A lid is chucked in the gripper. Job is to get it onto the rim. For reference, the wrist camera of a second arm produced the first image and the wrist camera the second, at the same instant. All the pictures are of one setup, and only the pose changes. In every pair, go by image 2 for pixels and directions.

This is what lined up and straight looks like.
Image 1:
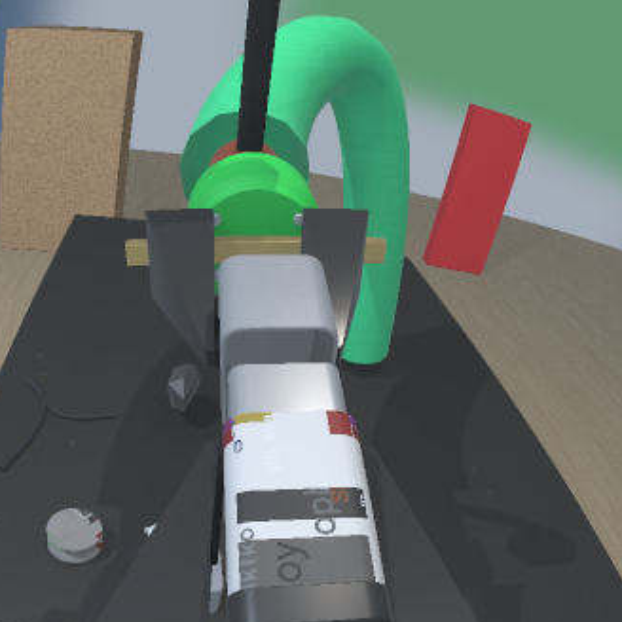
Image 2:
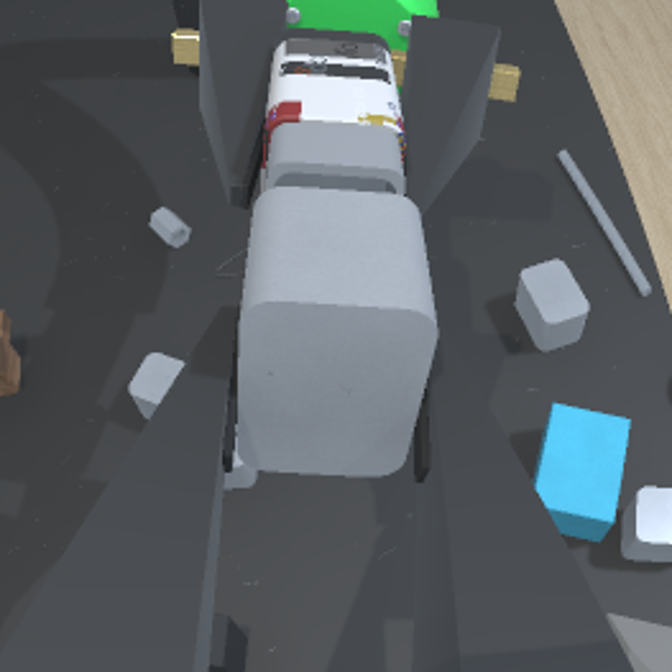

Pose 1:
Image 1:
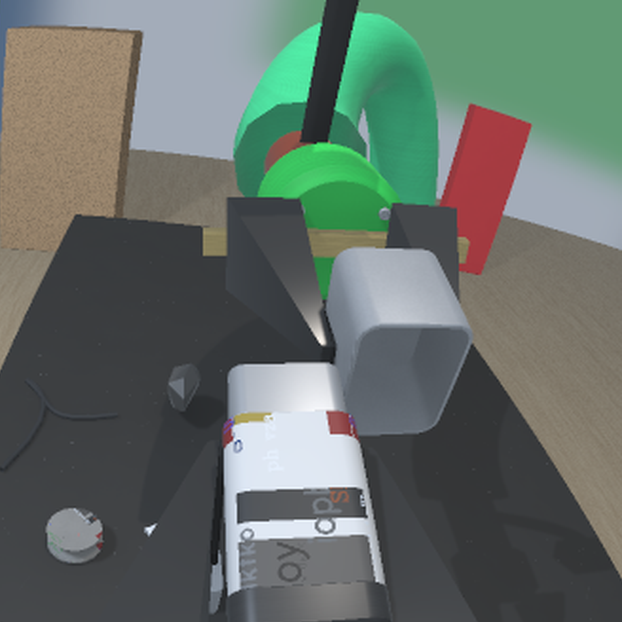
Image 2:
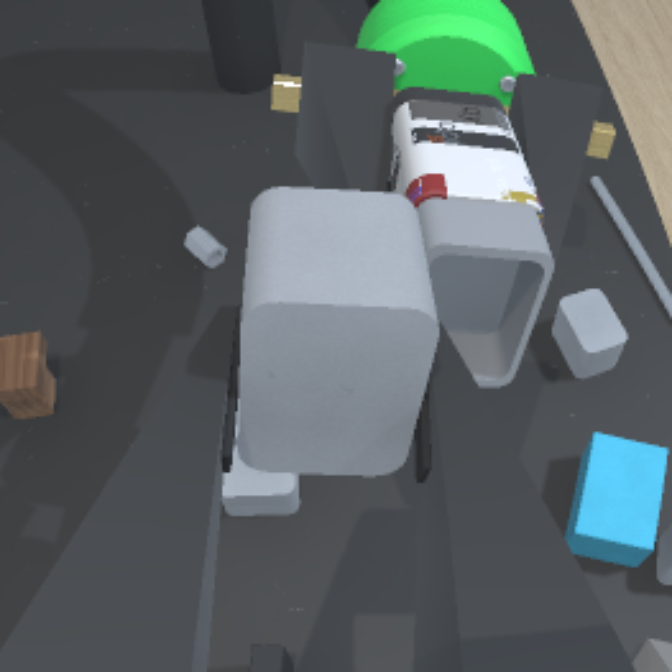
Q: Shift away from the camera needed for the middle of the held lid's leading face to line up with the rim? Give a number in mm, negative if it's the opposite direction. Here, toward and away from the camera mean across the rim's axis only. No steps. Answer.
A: 17

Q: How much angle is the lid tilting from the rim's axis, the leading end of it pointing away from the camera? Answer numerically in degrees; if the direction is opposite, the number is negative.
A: 0
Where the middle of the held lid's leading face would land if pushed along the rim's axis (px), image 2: [327, 275]
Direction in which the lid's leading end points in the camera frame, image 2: [0.03, -0.62, 0.78]
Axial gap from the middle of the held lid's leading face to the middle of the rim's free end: 1 mm

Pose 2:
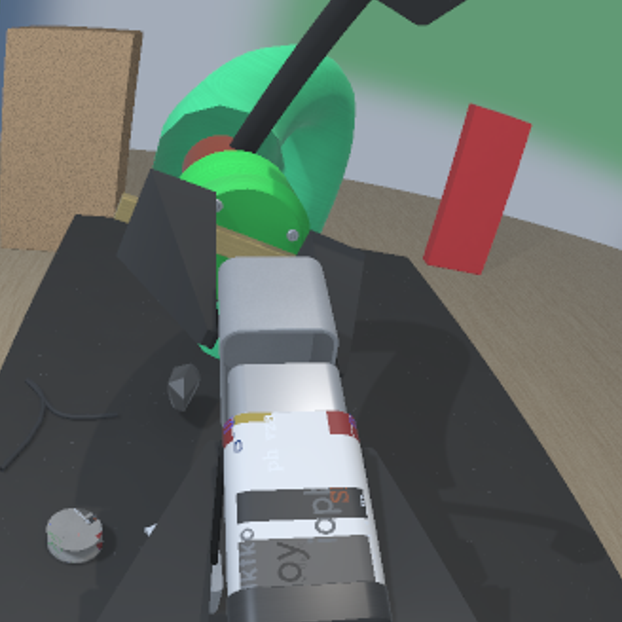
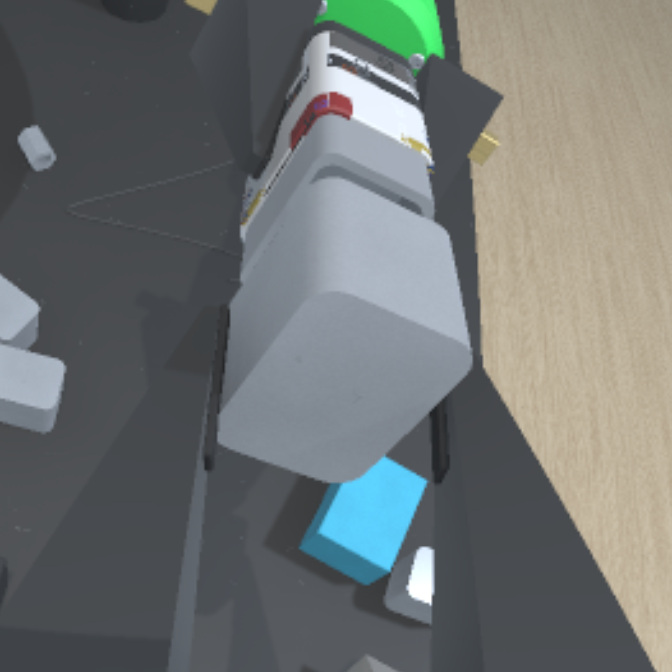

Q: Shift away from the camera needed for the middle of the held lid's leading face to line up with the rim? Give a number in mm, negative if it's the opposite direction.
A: 0

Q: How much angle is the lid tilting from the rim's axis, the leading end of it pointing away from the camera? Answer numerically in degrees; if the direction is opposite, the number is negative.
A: 0
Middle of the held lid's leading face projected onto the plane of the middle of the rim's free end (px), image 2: [334, 247]
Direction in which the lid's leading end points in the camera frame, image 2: [0.06, -0.62, 0.78]
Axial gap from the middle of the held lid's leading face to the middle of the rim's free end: 11 mm

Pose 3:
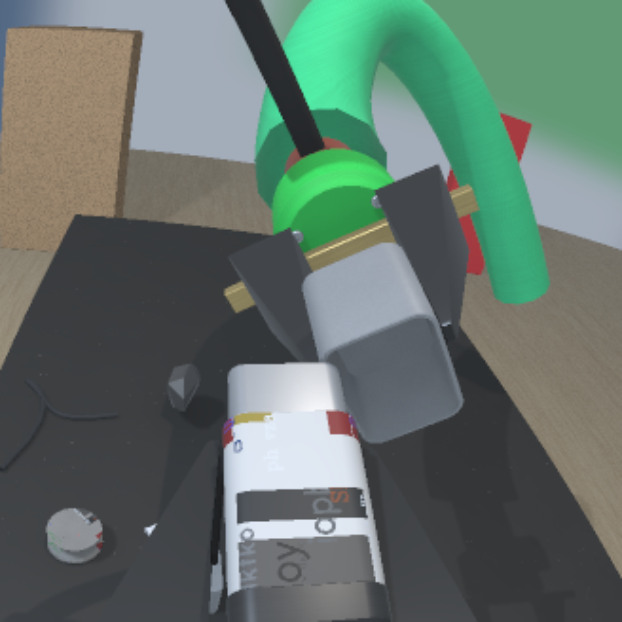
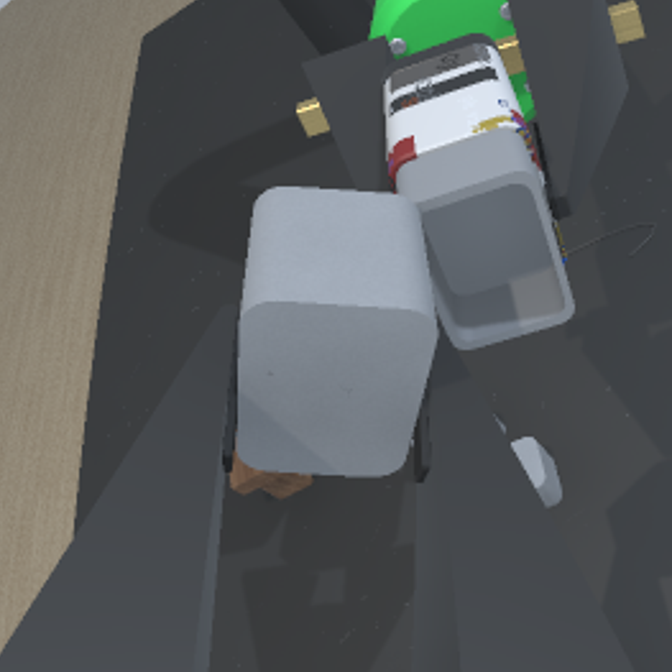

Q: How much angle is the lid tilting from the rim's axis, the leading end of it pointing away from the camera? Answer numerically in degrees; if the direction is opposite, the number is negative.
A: -2
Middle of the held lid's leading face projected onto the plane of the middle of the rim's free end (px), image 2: [329, 276]
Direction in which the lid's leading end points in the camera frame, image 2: [0.06, -0.62, 0.78]
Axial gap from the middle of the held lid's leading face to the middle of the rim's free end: 1 mm

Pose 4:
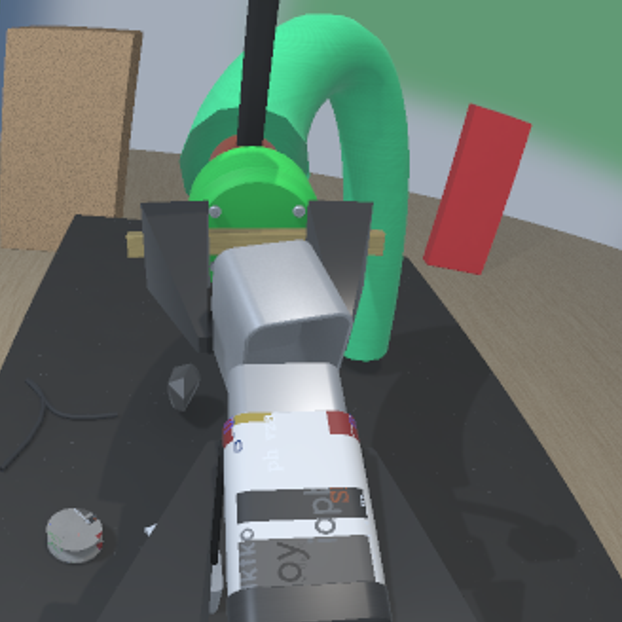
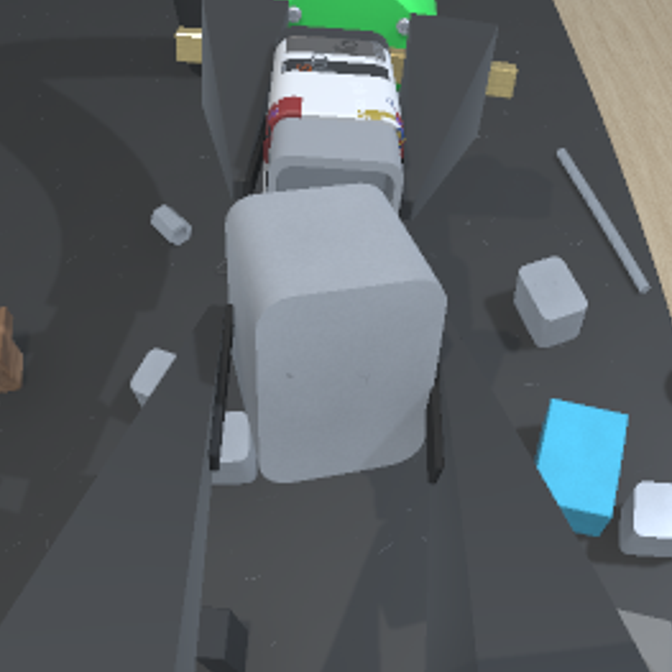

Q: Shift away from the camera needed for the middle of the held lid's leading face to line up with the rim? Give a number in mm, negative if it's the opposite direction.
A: 1

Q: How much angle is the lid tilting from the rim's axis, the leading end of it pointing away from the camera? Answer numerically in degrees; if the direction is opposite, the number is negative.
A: 4
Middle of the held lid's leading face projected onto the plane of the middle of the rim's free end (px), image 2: [307, 235]
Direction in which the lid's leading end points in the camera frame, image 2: [-0.19, -0.55, 0.81]
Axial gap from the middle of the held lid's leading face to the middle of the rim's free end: 16 mm
